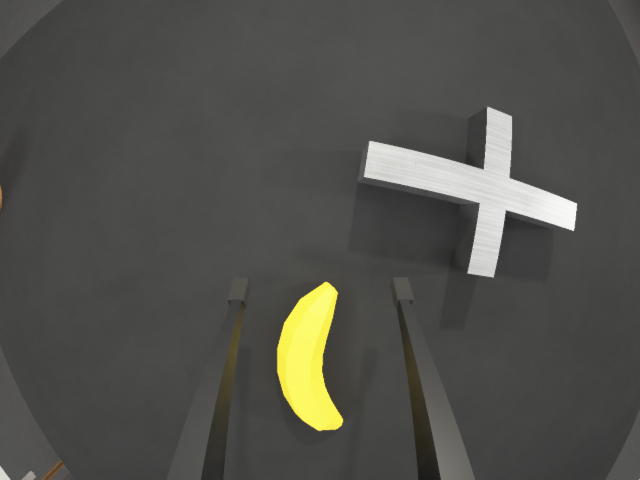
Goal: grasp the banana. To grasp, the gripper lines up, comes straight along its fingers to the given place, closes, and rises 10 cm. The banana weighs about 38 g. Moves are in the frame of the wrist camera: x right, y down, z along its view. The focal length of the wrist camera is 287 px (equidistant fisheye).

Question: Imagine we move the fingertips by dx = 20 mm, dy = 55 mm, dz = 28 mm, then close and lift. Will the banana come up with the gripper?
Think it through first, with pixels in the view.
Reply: Open fingertips: (296, 362) and (406, 359)
Their height above the table: 7 mm
Way in: a finger hits the banana at (290, 396).
Answer: No

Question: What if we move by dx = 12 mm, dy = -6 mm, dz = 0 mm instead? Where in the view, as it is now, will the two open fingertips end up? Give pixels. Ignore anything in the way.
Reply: (272, 270) and (412, 269)

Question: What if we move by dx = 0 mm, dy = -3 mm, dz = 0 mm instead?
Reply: (250, 275) and (390, 275)
